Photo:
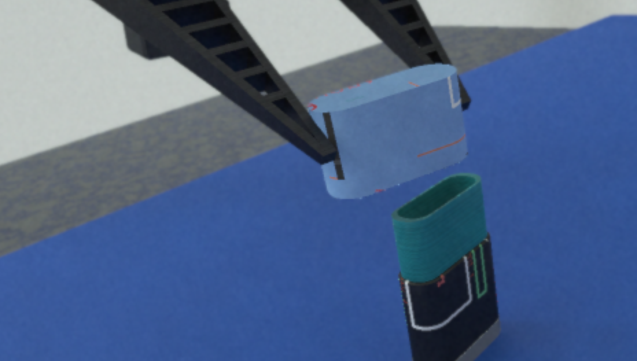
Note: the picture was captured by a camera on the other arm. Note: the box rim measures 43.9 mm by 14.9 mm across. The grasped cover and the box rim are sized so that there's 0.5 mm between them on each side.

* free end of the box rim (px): (437, 195)
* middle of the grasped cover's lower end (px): (398, 170)
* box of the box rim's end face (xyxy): [391, 172, 480, 222]
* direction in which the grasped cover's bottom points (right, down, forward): [0.17, 0.89, 0.42]
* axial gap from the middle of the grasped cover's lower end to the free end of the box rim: 17.8 mm
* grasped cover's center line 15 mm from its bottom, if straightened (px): (392, 127)
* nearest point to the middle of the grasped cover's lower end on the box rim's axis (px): (431, 149)
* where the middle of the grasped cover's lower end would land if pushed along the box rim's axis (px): (406, 218)
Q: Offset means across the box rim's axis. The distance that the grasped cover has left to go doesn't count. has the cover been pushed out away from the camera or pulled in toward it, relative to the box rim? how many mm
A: pulled in toward the camera, 15.5 mm
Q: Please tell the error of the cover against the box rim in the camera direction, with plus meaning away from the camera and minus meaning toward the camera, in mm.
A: -15.5 mm
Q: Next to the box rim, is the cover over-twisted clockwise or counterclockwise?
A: clockwise
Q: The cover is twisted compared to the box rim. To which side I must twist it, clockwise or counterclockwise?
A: Counterclockwise
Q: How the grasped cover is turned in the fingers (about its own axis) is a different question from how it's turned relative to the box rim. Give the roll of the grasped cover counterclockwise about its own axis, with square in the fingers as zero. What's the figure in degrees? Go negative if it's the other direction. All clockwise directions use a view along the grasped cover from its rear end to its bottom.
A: -12
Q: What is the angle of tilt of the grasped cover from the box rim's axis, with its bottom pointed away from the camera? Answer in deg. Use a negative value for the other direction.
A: 3
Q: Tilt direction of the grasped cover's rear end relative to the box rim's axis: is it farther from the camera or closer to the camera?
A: closer
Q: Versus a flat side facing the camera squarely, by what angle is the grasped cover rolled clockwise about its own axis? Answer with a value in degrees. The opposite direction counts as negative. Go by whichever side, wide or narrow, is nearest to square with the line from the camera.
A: -21
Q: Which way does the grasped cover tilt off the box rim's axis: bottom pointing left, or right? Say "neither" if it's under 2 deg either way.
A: neither
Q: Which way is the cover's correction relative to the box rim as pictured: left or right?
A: Right
